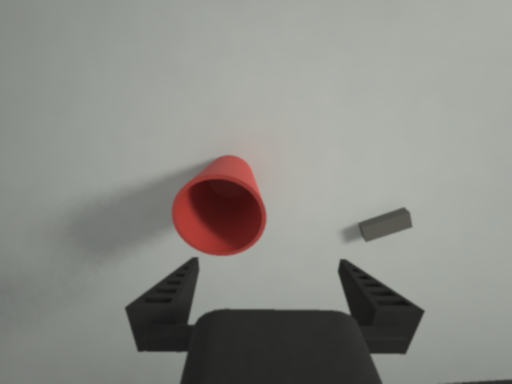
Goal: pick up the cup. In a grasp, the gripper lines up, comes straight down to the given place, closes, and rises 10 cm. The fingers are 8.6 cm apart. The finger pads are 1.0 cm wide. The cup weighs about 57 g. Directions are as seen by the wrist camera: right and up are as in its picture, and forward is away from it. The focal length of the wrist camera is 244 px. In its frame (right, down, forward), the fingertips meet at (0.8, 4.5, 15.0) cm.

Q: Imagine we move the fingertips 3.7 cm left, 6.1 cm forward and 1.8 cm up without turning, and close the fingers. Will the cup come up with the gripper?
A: Yes

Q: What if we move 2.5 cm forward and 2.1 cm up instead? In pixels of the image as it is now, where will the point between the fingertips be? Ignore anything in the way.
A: (267, 224)

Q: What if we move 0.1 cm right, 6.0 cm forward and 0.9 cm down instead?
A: (266, 254)
